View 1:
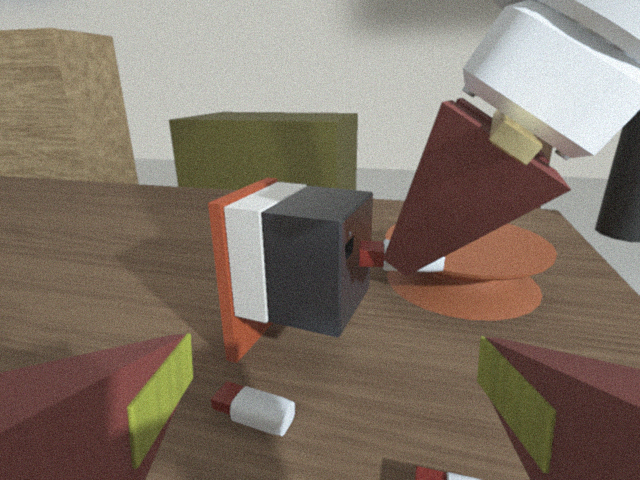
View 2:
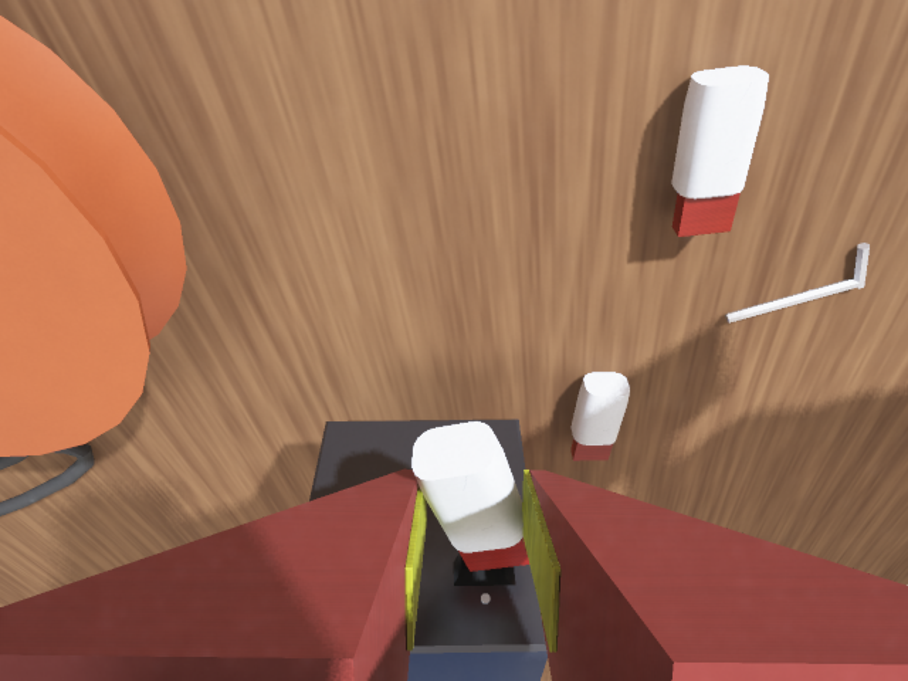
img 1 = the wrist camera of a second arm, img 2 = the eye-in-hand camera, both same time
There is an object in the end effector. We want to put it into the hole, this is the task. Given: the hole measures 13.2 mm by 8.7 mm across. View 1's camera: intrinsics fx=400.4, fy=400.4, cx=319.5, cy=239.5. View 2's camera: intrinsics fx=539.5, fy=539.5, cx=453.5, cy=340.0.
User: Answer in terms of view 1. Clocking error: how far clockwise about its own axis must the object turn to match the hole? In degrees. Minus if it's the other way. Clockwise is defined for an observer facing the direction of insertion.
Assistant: -1

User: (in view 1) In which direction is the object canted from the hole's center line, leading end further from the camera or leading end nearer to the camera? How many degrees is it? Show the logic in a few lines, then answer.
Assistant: If it were straight, the object would be seen about 75° from end-on
It's seen about 89° from end-on
Its tail end leans 89 - 75 = 14° further from the camera, so its leading end points nearer to the camera
=> 14 deg nearer

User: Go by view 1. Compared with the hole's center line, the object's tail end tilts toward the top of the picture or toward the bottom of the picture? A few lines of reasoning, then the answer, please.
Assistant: Leading end at [359, 254]
10 mm back along its center line: [381, 254]
If it were straight, that would be at [380, 257]
The difference has a component of 2.6 px toward the top of the picture
At about 2.21 px/mm, that's 2.6 / 2.21 = 1.2 mm
Its tail end leans asin(1.2 / 10) = 7° that way, so its leading end points toward the bottom of the picture
=> up

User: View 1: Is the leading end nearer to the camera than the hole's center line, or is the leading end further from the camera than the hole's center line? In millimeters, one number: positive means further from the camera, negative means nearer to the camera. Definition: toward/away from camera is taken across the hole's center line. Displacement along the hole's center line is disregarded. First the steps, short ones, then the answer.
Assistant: View 1: leading end at [359, 254], hole at [349, 248]
View 2: leading end at [499, 549], hole at [483, 565]
Let g be the gap along the axis, d the offset away from view 1's camera, and s the offset downward in view 1
s ≈ 2.0 mm
In view 1 it looks 4.9 mm out along the axis: 0.96 g + 0.28 d = 4.9
In view 2 it looks 3.1 mm across the axis (right is positive): -0.96 d + 0.29 s = 3.1
Solving: g = 5.9 mm, d = -2.6 mm
=> -2.6
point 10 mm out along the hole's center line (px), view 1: [370, 251]
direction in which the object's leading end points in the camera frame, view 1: [-0.99, -0.03, 0.11]
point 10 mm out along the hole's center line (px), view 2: [485, 543]
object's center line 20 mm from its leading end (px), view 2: [476, 500]
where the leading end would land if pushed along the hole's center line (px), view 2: [498, 562]
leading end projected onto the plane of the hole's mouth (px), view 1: [347, 252]

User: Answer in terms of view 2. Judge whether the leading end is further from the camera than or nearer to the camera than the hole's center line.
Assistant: further

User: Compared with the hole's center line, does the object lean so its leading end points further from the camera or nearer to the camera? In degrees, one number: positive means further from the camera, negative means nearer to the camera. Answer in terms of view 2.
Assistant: 3
